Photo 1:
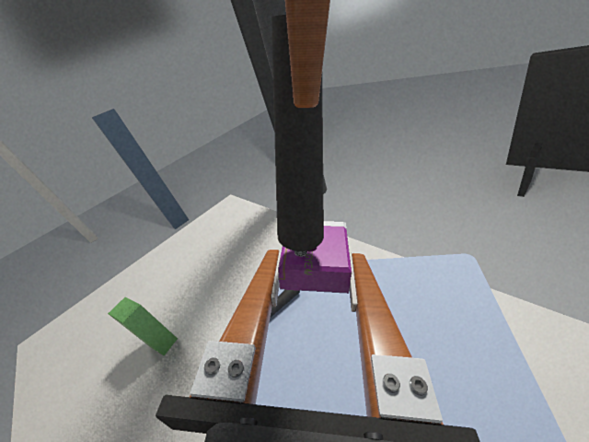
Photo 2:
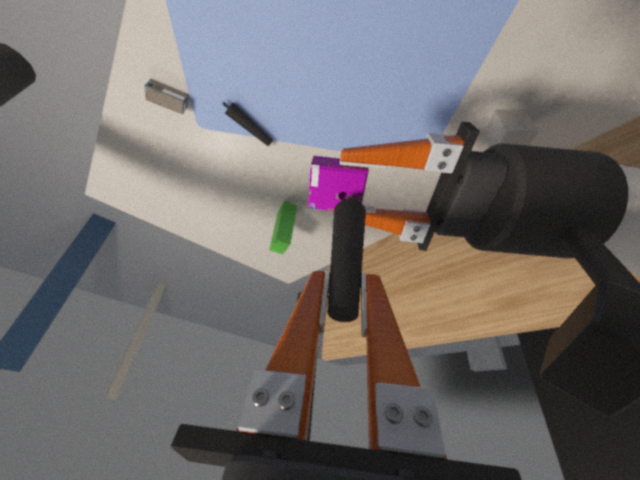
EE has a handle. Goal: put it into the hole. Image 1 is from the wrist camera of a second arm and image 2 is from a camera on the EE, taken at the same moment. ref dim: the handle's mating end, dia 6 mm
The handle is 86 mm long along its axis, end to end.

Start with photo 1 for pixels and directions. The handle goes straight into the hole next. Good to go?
Not yet. Move the handle 4.5 mm right and 5.3 mm farther from the camera. Then slide it straight in.
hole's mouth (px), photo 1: (310, 247)
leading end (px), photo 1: (300, 252)
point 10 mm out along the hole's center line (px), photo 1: (310, 231)
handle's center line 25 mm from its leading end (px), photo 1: (300, 207)
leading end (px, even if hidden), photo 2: (350, 203)
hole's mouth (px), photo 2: (343, 196)
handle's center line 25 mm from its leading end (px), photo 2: (348, 226)
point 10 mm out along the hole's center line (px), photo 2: (342, 204)
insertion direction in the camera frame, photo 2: [0.12, -0.64, 0.76]
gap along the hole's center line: 1.4 mm
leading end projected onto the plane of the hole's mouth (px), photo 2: (350, 202)
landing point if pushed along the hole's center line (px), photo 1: (300, 254)
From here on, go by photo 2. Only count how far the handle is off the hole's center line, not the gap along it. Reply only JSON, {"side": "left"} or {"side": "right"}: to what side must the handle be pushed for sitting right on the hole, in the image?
{"side": "left"}
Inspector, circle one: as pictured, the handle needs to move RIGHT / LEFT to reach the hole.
Left
